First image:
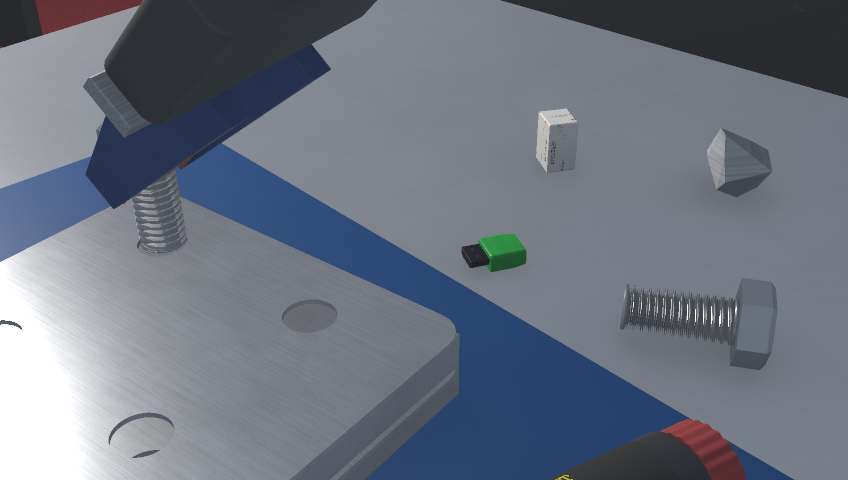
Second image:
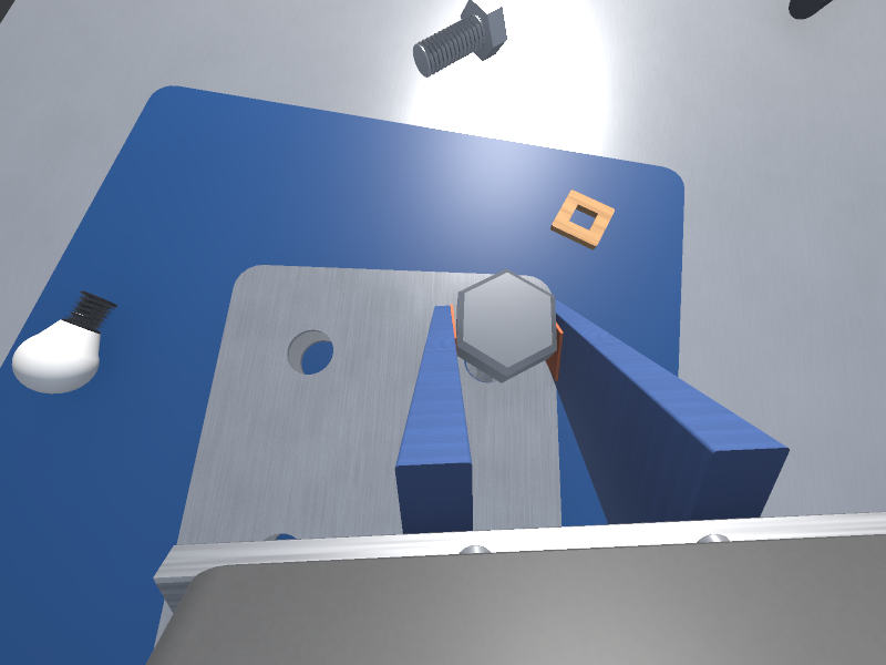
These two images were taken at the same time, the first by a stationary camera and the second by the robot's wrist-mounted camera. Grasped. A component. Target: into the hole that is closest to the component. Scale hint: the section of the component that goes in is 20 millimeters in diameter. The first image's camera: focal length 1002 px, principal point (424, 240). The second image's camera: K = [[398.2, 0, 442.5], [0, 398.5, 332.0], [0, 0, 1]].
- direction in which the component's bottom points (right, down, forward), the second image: [0.00, 0.30, 0.95]
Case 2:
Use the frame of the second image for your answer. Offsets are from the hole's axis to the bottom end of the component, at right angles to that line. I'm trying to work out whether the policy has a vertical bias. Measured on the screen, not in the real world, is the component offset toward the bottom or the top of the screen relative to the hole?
Bottom
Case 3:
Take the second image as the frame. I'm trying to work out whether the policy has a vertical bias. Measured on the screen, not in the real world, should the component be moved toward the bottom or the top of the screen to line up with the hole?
Top
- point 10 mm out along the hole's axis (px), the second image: (489, 354)
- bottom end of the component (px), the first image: (163, 241)
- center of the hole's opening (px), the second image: (487, 359)
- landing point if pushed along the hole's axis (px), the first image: (164, 243)
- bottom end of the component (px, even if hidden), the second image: (487, 361)
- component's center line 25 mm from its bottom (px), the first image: (154, 190)
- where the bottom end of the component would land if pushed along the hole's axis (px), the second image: (487, 362)
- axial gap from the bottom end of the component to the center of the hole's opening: 1 mm
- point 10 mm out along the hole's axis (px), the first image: (158, 223)
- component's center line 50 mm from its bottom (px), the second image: (503, 326)
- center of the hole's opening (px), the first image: (162, 242)
